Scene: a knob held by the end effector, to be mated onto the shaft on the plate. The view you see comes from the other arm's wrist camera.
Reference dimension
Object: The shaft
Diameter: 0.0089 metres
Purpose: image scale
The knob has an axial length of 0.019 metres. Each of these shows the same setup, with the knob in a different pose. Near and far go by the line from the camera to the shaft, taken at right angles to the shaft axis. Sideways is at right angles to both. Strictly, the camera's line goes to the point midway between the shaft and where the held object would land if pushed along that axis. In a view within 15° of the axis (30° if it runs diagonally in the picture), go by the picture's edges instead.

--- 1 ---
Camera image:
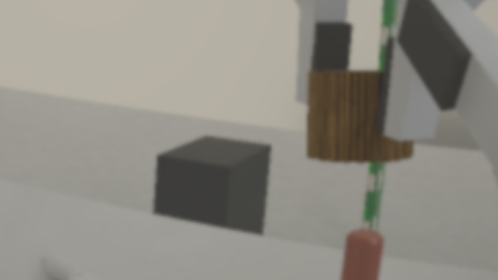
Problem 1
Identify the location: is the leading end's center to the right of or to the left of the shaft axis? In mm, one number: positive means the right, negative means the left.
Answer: -3.4

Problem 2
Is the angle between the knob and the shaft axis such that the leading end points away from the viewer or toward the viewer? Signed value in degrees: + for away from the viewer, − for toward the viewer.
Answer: -6
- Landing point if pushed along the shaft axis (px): [350, 239]

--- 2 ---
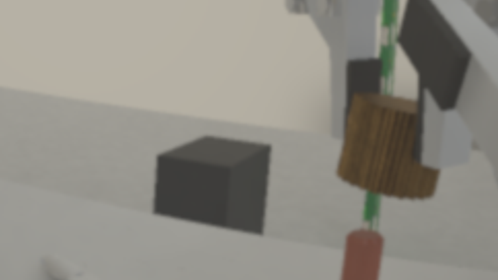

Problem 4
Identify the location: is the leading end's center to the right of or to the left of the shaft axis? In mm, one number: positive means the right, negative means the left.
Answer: 3.0
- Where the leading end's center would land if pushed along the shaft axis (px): [379, 231]

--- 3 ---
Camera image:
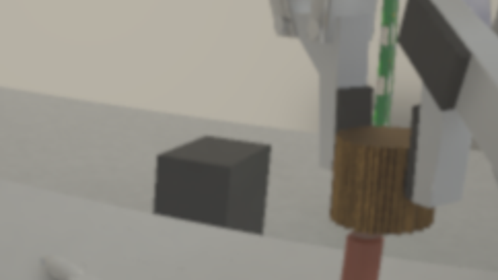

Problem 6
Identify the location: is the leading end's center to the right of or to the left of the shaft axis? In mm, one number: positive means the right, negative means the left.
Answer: 3.1
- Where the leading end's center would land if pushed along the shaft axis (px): [378, 241]

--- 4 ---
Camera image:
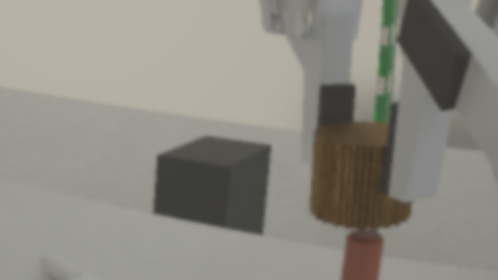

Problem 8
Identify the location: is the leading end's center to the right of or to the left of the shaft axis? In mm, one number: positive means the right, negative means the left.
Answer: -1.9

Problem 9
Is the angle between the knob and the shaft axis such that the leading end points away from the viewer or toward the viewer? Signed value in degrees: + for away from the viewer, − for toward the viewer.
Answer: 3
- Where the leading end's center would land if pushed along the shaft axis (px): [357, 231]

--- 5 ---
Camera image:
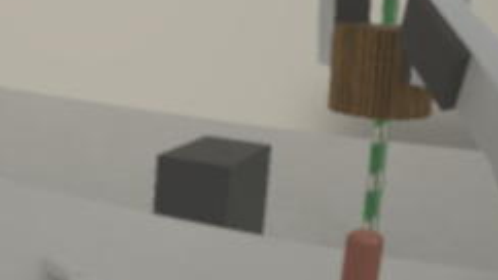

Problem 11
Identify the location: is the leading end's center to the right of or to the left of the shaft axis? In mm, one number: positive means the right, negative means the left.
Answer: 0.0

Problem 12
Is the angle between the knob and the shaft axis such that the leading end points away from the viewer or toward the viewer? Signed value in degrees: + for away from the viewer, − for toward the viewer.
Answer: 0
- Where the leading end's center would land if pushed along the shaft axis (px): [365, 233]

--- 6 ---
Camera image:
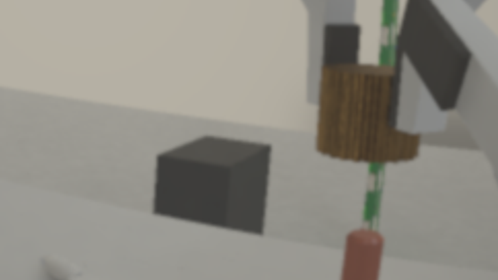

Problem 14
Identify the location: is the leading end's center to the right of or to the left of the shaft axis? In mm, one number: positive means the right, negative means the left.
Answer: -1.9

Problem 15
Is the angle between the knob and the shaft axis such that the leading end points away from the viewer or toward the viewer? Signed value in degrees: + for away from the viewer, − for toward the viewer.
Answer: -1
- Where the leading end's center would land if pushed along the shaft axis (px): [357, 232]
